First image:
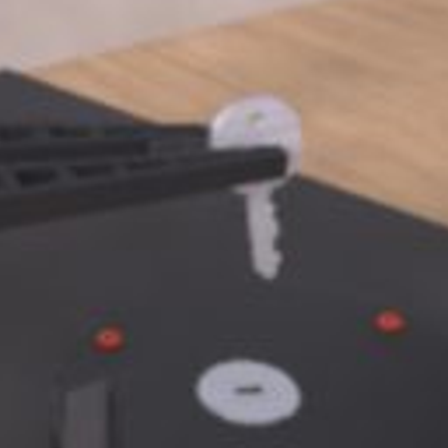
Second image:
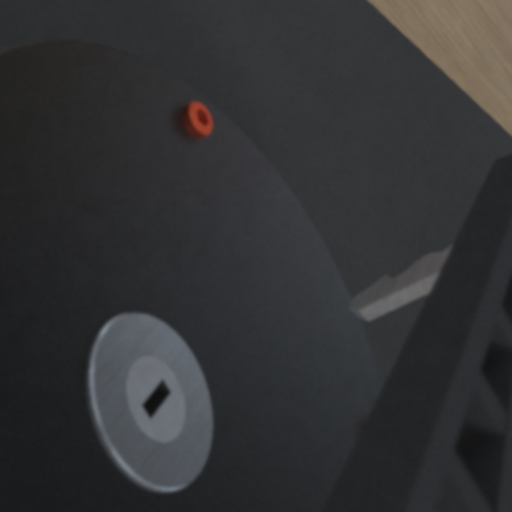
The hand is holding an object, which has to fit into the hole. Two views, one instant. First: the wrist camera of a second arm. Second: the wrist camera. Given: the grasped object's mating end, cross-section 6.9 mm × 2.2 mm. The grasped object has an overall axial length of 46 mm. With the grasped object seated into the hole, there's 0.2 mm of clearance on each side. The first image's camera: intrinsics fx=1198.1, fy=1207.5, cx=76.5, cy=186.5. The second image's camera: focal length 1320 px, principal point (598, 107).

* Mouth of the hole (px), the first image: (248, 390)
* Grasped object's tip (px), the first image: (269, 276)
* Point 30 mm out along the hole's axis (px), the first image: (259, 292)
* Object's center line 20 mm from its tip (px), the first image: (261, 202)
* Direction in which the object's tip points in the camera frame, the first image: [0.15, 0.93, 0.34]
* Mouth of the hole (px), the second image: (156, 398)
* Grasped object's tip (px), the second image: (355, 307)
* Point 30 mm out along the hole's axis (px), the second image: (331, 332)
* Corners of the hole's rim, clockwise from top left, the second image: (162, 378), (171, 392), (150, 419), (141, 405)
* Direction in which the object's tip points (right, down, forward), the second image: [-0.81, 0.41, 0.42]
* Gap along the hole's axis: 34 mm
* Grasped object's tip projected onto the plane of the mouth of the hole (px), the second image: (160, 382)
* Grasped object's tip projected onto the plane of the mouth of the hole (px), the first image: (257, 387)
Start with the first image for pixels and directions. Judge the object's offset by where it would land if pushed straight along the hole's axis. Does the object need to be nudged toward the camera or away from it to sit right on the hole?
Toward it
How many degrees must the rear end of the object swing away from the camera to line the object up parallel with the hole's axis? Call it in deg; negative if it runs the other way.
-4
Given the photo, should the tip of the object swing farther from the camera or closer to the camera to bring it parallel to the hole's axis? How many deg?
4° farther
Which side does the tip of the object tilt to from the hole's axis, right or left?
Right
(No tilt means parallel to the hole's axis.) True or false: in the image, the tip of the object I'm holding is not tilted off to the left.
True
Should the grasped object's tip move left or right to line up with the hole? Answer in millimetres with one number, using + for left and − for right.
2
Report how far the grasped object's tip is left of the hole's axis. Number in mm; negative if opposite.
-2
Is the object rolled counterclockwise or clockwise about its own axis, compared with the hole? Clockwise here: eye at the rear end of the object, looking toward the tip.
Counterclockwise
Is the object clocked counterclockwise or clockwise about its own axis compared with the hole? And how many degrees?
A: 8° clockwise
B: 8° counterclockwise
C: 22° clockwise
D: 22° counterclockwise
B
